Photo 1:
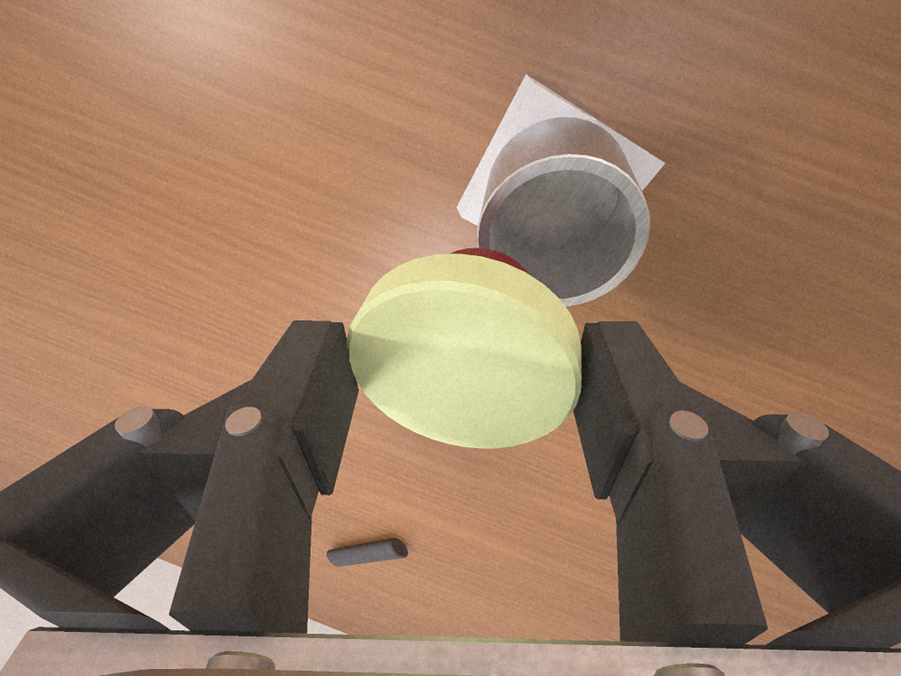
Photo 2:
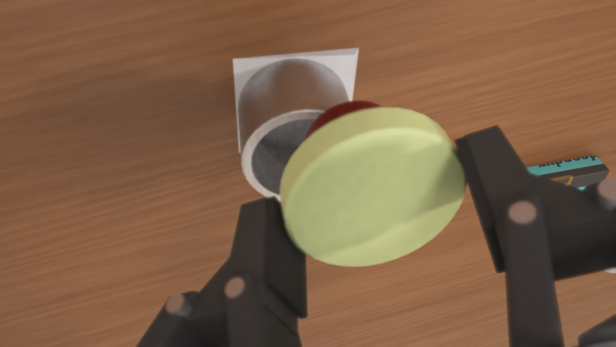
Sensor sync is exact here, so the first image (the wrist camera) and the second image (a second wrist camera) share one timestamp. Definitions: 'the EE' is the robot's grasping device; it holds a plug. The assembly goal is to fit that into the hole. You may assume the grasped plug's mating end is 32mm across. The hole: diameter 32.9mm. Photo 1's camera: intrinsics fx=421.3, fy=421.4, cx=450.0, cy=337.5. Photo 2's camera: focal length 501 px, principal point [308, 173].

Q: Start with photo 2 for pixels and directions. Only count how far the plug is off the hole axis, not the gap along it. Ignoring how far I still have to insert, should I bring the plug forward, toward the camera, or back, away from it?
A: I should bring it back.
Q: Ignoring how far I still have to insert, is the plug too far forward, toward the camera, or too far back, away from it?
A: It's too far forward.
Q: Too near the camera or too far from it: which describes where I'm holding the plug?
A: Too near the camera.
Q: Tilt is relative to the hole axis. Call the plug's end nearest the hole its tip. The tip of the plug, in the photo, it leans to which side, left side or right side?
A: left
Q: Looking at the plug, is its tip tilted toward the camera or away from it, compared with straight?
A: away
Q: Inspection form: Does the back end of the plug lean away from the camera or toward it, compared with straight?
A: The back end leans 2° toward the camera.
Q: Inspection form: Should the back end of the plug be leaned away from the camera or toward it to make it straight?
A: The back end should be leaned 2° away from the camera.
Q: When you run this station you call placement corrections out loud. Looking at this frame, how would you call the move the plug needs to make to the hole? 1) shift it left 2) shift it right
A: 1
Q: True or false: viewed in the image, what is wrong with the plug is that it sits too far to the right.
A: True
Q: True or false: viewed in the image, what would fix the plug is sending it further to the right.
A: False
